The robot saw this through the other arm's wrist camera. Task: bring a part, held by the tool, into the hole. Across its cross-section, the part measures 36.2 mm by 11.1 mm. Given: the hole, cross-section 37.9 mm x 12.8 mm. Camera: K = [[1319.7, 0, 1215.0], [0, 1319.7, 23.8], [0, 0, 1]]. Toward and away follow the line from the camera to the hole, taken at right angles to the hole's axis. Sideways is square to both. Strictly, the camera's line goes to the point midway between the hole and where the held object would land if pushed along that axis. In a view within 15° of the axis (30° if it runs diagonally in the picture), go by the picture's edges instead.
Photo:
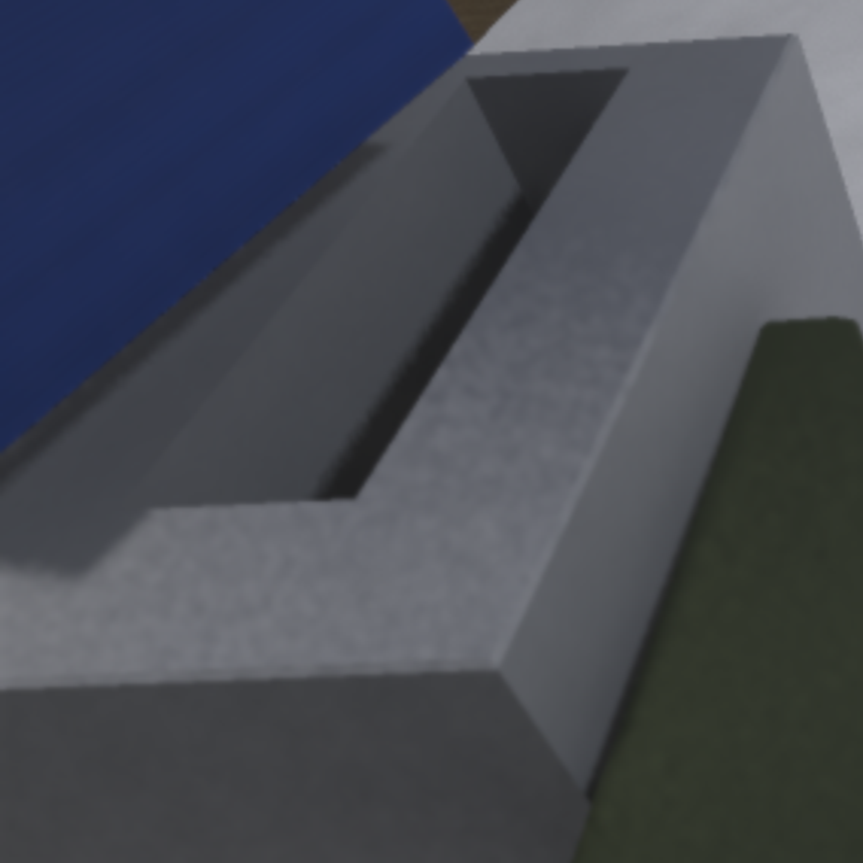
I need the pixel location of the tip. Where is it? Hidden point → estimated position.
(189, 234)
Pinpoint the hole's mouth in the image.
(421, 248)
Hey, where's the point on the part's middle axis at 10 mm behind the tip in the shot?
(72, 94)
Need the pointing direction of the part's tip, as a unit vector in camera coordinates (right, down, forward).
[0.22, 0.83, 0.52]
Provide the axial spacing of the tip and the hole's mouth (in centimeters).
0.71
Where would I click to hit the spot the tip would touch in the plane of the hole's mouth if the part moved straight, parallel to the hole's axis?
(249, 320)
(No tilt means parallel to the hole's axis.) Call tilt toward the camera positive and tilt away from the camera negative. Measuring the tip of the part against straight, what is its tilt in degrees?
+7°
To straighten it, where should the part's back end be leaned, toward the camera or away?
It should be leaned toward the camera.
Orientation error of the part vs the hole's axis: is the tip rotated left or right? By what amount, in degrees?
4 degrees right
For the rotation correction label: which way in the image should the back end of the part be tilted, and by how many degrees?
Right, 4°
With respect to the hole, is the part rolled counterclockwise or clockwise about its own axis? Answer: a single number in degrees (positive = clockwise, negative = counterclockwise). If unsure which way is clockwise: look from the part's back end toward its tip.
12
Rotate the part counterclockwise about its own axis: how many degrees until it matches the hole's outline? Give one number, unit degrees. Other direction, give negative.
12
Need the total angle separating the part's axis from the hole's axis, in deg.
8
